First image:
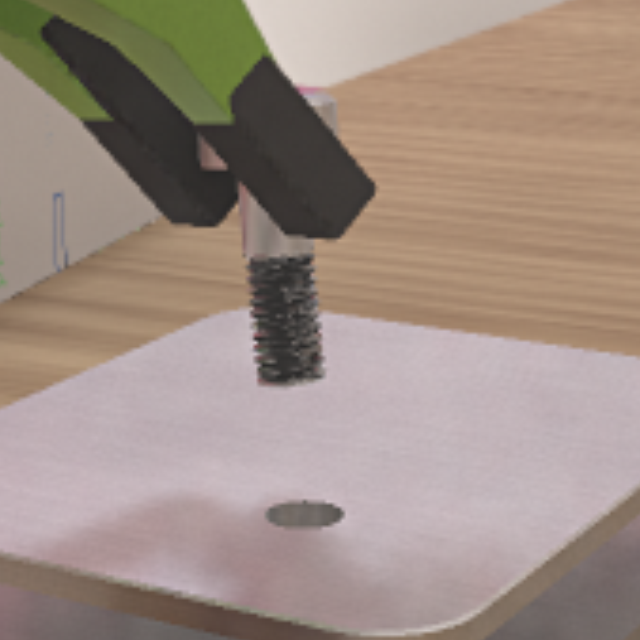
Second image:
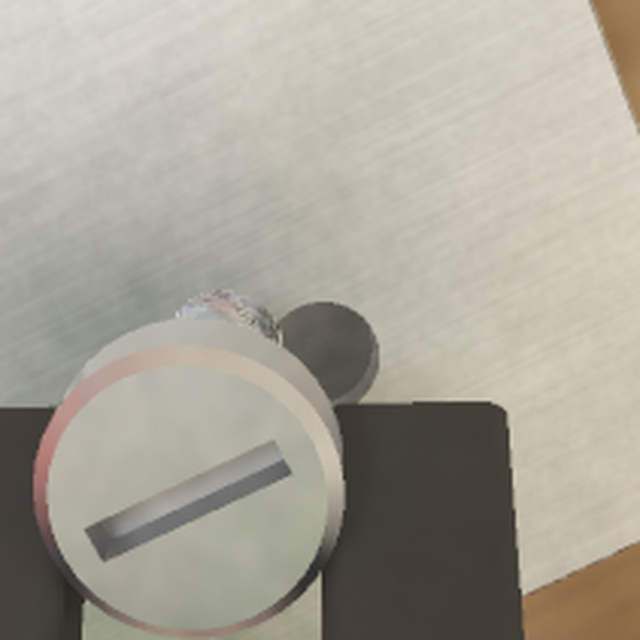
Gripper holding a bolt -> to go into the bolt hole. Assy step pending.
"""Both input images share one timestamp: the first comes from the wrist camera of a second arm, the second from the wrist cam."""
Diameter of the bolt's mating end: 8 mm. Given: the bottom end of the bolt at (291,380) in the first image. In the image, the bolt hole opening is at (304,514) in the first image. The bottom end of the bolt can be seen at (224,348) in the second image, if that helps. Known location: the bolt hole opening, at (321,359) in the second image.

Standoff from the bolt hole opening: 12.4 mm

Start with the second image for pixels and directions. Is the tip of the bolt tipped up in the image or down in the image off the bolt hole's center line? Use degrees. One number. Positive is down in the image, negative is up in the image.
0

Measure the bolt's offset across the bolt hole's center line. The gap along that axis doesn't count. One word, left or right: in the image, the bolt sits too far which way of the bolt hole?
left
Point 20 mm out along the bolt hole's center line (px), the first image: (301,335)

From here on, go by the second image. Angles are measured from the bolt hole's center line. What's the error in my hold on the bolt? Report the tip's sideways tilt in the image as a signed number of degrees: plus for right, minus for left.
7°
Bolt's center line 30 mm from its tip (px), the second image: (188,496)
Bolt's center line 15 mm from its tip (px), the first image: (278,245)
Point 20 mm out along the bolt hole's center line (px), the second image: (361,435)
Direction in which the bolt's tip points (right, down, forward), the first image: [0.10, 0.98, 0.17]

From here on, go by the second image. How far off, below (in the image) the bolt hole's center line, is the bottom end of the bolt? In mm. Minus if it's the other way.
-4.0

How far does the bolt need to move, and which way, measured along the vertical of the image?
4.0 mm toward the bottom
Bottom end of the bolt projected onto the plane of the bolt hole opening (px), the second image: (212,308)
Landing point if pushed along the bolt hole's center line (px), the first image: (293,486)

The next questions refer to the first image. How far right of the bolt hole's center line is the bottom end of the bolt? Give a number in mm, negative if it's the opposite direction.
-1.2
